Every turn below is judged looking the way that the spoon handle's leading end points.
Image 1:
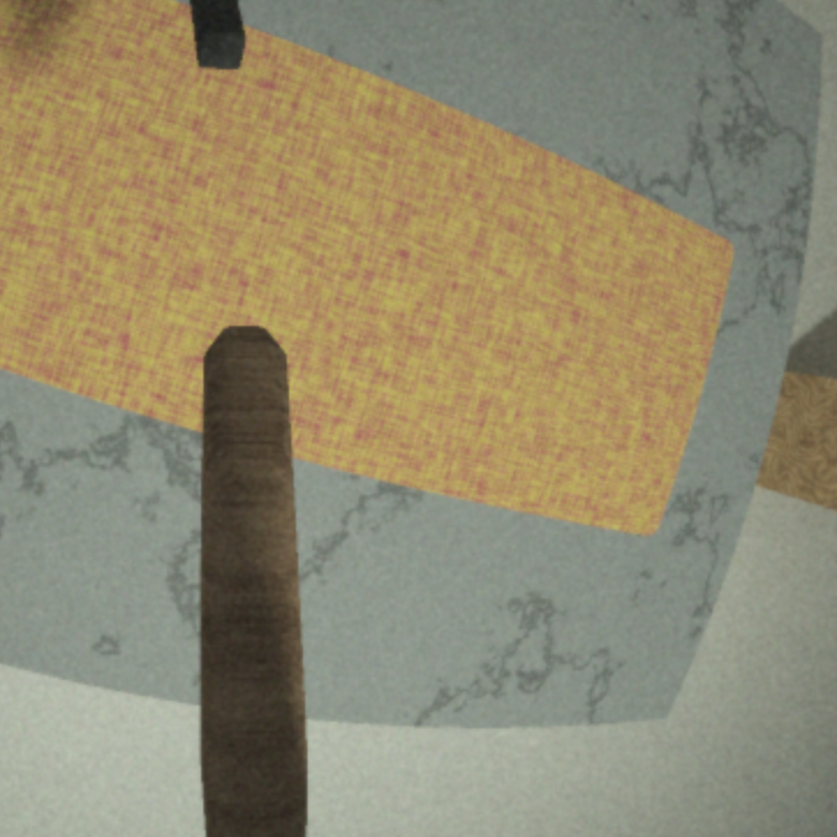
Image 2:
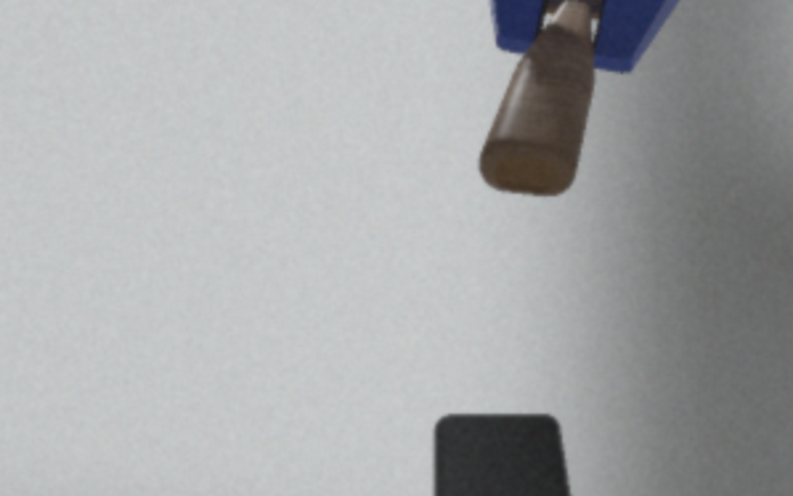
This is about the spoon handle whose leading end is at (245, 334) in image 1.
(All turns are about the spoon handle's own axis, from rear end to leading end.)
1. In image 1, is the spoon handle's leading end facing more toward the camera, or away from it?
Away
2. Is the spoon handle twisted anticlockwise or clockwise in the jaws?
Clockwise
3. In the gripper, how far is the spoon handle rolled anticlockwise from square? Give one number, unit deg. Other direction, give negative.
-4
